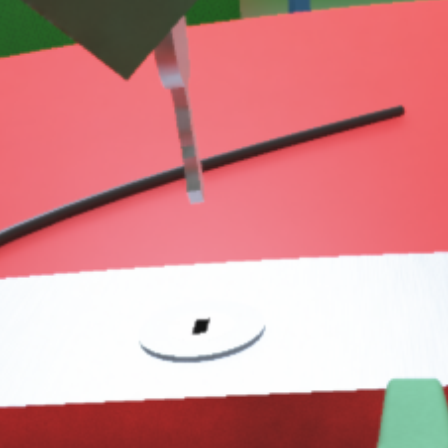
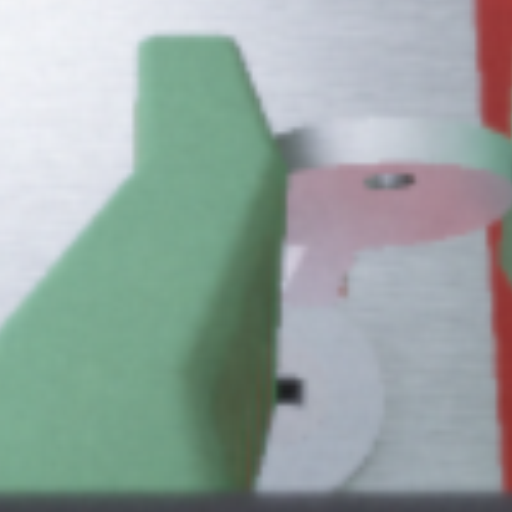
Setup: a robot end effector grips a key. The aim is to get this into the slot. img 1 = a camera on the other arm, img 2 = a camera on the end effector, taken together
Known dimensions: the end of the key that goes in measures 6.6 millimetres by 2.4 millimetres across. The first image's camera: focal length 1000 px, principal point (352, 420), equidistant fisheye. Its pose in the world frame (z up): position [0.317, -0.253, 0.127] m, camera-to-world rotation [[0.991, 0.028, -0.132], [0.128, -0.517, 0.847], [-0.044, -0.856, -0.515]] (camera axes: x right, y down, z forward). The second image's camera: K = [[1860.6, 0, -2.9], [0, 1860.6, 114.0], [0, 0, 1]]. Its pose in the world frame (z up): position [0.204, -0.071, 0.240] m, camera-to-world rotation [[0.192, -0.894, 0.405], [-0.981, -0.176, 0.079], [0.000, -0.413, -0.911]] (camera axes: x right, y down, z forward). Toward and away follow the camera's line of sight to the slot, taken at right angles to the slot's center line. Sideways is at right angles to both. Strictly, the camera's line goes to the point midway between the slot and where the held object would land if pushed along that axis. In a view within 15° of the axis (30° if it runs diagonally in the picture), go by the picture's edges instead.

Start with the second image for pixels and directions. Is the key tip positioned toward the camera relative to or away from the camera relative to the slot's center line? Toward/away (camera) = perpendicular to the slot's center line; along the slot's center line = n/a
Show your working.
The second image: tip at (308, 295), slot at (270, 390)
The first image: tip at (197, 201), slot at (201, 326)
Let g be the gap along the axis, d the offset away from the second image's camera, and s the offset to the right in the second image
s ≈ -0.7 mm
In the second image it looks 9.6 mm out along the axis: 0.31 g + 0.95 d + 0.01 s = 9.6
In the first image it looks 22.3 mm out along the axis: 0.91 g - 0.24 d - 0.35 s = 22.3
Solving: g = 24.8 mm, d = 2.0 mm
Answer: away
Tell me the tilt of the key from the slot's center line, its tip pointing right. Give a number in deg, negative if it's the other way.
-2
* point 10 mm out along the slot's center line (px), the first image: (195, 277)
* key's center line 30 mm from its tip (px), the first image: (170, 37)
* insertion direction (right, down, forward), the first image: [0.04, 0.86, 0.52]
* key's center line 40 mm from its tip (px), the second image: (391, 153)
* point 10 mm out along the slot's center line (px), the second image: (283, 363)
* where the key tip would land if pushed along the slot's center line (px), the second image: (272, 370)
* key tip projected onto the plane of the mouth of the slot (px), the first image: (212, 326)
